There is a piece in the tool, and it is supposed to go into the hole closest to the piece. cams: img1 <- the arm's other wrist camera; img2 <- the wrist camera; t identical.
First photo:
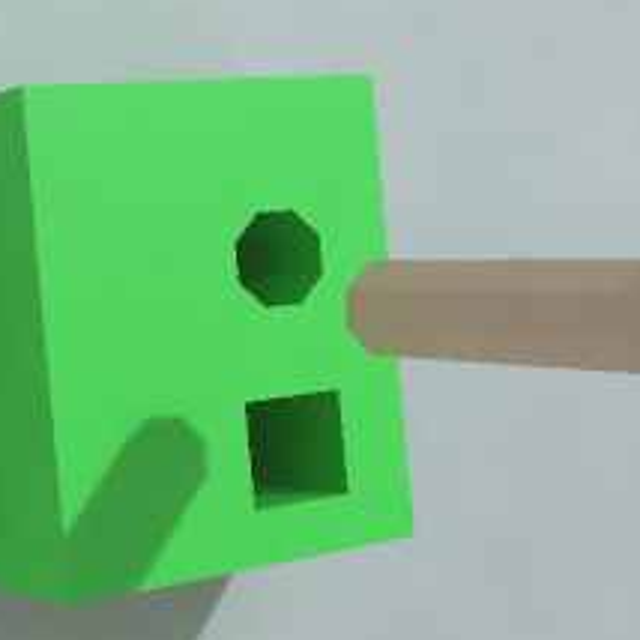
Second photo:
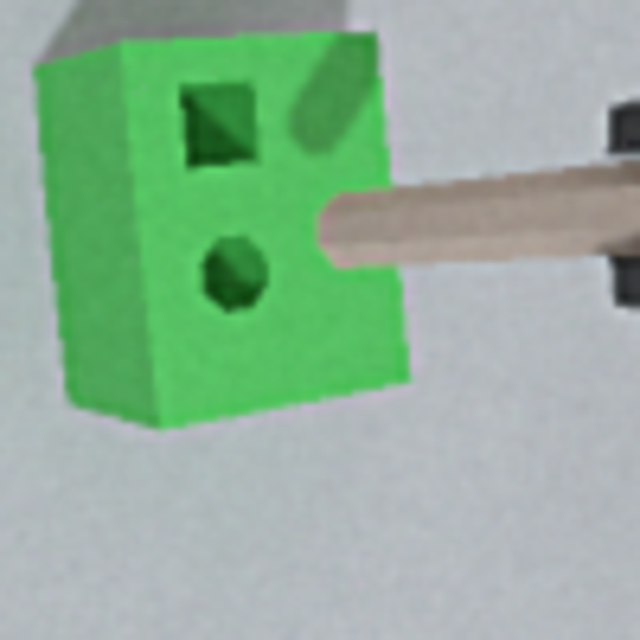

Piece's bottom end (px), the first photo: (385,307)
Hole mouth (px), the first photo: (279,258)
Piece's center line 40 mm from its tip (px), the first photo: (605,314)
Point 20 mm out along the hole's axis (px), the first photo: (364,251)
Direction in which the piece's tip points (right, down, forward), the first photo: [-0.58, 0.02, 0.81]
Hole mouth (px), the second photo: (234,273)
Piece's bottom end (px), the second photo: (347,230)
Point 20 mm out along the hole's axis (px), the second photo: (298,277)
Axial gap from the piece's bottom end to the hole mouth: 29.1 mm
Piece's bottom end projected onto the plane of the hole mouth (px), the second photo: (250,230)
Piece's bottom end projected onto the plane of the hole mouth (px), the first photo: (259,313)
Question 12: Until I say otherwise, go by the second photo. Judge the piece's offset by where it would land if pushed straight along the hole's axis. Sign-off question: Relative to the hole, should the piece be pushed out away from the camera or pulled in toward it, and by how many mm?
In toward the camera, 2.5 mm
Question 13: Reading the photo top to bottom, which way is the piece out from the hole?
Toward the top
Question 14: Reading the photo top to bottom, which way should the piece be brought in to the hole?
Toward the bottom
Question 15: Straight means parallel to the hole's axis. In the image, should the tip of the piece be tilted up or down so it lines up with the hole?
up
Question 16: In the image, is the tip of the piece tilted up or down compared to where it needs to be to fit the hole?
down
